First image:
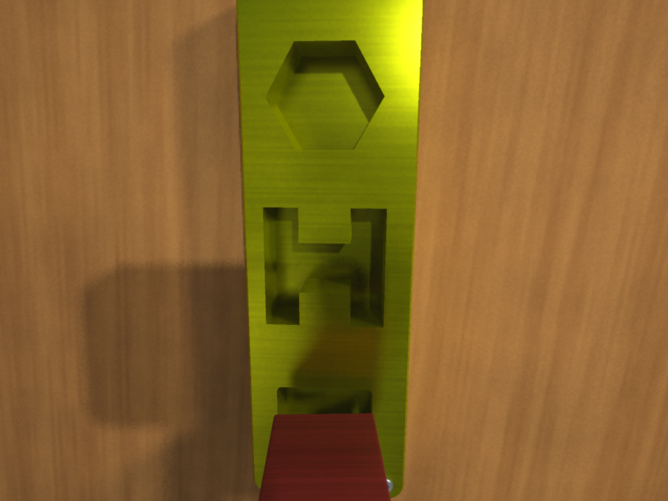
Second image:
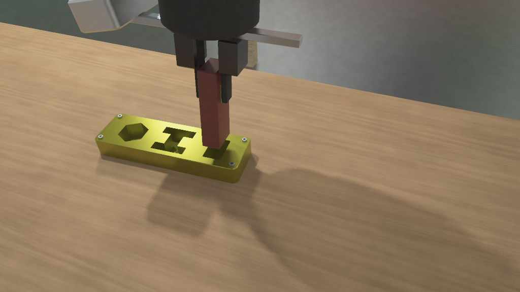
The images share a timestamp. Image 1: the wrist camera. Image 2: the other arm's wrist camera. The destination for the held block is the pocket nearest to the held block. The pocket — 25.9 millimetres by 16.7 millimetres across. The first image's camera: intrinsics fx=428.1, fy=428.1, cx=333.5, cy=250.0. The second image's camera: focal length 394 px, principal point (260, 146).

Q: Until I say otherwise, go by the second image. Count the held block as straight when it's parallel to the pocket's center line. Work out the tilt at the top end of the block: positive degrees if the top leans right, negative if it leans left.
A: +4°
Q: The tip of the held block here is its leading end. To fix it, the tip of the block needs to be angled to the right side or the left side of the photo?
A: It needs to be angled to the right side.
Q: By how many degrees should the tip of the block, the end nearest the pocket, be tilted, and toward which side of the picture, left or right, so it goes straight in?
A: 4° to the right
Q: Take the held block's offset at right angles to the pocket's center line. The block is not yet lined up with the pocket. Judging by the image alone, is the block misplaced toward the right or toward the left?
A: Toward the right
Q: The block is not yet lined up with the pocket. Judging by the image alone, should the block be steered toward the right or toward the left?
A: Toward the left
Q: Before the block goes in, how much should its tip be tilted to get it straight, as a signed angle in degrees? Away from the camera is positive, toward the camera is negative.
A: +4°
